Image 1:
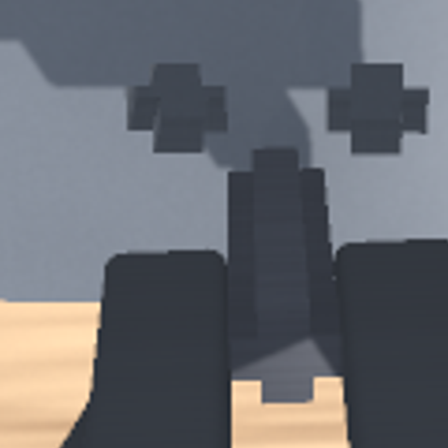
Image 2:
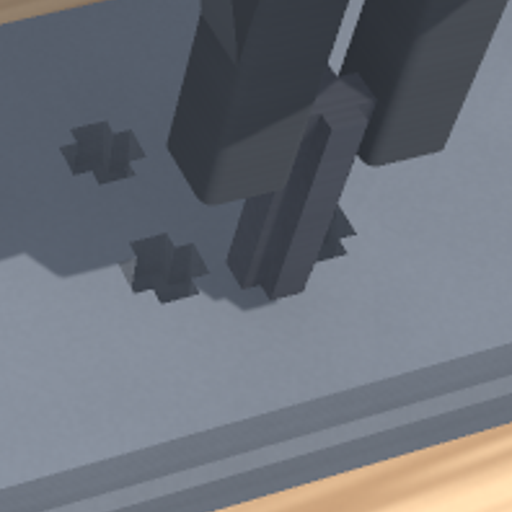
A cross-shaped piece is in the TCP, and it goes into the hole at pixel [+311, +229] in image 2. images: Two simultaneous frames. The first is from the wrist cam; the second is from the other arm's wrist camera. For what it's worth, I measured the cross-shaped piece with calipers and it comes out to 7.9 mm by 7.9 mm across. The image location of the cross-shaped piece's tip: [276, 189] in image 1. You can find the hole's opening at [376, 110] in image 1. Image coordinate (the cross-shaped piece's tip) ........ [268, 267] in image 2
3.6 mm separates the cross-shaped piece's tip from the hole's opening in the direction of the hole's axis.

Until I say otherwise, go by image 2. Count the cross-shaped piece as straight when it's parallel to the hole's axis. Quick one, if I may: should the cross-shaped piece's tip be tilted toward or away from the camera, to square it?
Away
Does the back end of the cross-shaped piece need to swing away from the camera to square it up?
No
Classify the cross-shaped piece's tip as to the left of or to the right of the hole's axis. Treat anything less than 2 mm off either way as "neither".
Left
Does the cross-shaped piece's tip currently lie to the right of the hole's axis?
No
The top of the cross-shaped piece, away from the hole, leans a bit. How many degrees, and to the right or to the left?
3.1° to the right
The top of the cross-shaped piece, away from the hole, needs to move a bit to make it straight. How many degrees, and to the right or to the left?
3.1° to the left
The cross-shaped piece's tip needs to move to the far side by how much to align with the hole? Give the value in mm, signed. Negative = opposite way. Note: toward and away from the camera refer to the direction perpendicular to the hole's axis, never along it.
9.5
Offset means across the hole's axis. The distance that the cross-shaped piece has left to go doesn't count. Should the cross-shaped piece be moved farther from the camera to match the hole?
Yes
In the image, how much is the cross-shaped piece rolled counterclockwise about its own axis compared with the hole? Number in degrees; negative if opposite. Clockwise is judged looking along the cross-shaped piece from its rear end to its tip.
1.8
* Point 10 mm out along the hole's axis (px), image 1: [378, 168]
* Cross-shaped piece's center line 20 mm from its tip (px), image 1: [283, 324]
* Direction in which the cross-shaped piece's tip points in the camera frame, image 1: [0.02, -0.45, 0.89]
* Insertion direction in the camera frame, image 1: [0.09, -0.45, 0.89]
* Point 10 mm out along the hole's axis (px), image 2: [329, 164]
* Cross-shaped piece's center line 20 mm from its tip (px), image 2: [317, 127]
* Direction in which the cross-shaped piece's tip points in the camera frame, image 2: [-0.09, 0.62, 0.78]
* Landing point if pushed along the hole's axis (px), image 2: [262, 289]
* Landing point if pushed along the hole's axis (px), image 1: [278, 169]
